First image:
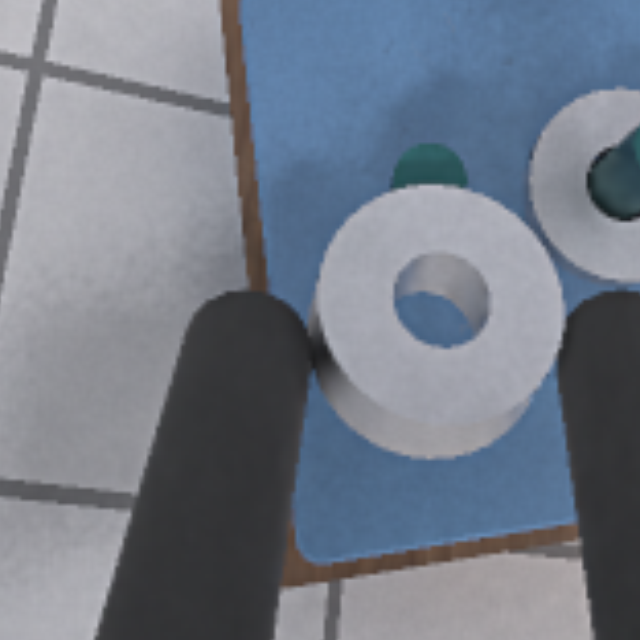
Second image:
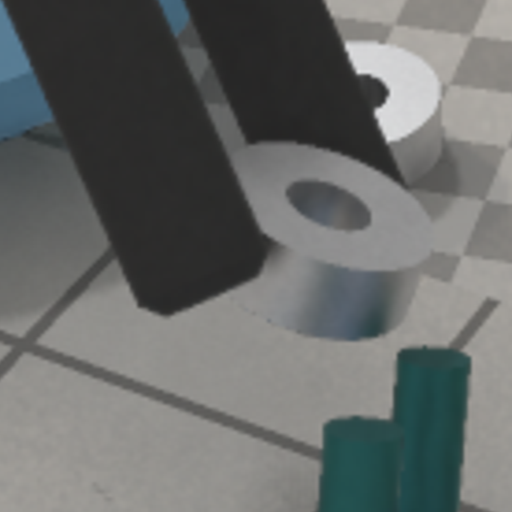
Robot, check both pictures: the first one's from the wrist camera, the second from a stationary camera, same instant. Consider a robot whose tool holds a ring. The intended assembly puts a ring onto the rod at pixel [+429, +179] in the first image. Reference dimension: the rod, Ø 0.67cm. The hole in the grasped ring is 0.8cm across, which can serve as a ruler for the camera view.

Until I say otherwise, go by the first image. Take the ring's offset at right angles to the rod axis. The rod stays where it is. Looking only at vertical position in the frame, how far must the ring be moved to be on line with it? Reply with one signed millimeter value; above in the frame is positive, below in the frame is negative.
+13.6 mm

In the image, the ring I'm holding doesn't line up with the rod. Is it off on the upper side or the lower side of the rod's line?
lower

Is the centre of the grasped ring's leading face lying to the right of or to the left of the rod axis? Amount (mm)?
Left, 0.6 mm

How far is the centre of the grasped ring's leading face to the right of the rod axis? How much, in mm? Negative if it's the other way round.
-0.6

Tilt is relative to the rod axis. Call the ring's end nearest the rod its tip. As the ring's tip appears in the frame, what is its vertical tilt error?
Tip tilted down

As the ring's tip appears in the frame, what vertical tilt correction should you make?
Tip tilted up

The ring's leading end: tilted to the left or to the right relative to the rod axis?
Left
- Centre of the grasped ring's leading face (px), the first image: (425, 337)
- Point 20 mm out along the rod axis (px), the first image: (443, 145)
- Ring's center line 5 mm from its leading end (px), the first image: (436, 313)
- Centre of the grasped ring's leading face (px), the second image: (301, 276)
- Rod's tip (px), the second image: (434, 357)
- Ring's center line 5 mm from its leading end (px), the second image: (318, 231)
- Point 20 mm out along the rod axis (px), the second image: (451, 137)
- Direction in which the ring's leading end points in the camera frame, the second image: [-0.37, 0.81, 0.46]
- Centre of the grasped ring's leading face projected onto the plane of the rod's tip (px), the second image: (297, 328)
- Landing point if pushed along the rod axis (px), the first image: (423, 339)

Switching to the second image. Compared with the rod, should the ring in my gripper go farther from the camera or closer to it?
It should go closer to the camera.

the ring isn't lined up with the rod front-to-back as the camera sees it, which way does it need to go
forward, toward the camera
